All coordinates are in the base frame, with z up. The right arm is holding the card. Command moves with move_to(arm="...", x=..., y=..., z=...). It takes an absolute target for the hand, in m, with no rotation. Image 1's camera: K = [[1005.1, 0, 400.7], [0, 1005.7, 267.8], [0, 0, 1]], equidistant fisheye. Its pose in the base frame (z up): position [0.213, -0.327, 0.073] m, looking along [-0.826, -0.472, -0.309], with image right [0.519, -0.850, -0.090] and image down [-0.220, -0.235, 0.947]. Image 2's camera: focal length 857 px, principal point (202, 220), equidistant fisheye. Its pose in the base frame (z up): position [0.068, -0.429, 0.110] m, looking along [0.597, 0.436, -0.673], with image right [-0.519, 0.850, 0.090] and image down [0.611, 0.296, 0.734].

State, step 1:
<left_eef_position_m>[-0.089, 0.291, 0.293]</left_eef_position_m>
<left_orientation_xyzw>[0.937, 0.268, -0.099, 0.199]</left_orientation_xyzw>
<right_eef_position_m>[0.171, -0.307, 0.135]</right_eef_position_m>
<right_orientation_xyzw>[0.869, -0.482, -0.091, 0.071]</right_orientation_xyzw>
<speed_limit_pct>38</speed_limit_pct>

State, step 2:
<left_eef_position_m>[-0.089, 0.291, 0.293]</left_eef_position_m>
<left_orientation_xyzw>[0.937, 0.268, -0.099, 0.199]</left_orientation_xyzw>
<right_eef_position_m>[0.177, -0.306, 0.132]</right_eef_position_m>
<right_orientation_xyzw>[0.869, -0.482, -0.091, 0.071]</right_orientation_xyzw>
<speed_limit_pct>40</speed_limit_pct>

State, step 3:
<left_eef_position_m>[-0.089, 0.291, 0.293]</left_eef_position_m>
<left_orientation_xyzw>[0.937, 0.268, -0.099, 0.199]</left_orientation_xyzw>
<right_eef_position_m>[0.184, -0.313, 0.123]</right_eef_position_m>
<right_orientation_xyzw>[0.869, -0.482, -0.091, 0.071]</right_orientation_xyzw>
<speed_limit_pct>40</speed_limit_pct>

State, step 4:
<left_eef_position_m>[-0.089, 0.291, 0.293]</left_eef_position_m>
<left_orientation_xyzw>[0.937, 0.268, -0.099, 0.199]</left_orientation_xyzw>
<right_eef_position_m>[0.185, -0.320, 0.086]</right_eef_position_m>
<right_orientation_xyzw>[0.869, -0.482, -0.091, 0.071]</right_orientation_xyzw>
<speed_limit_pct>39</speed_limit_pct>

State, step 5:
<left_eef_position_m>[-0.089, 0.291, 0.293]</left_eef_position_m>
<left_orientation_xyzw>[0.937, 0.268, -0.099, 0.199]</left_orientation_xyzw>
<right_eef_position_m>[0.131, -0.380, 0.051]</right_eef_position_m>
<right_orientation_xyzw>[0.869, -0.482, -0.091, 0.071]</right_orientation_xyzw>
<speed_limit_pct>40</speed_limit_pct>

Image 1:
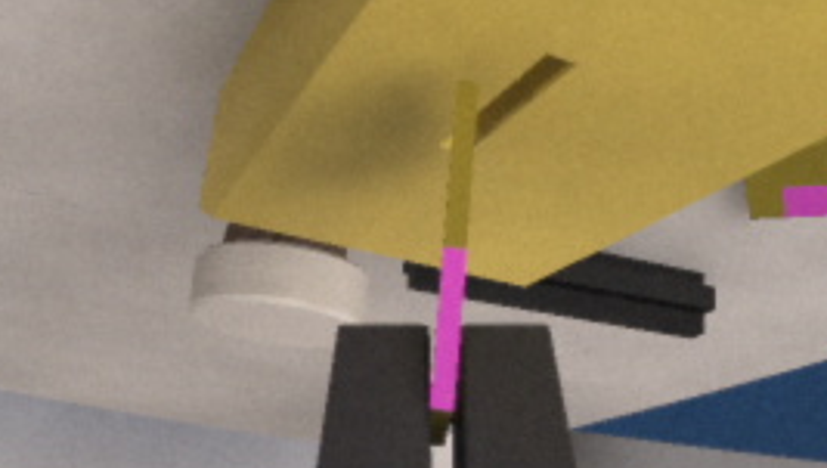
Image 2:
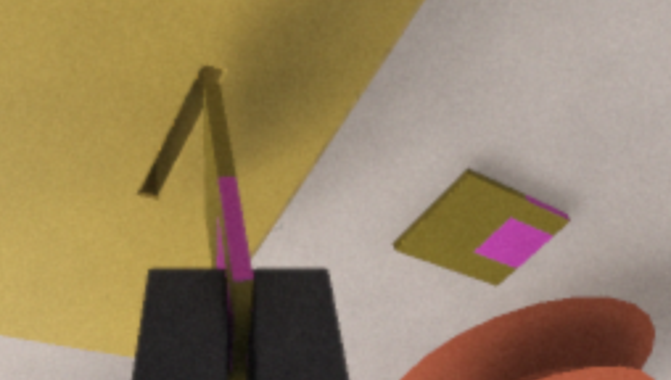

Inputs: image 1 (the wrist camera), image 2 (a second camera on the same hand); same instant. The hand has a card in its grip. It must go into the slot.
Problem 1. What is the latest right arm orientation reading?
[0.869, -0.482, -0.091, 0.071]

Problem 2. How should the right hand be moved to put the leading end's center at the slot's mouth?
move_to(arm="right", x=0.133, y=-0.384, z=0.048)
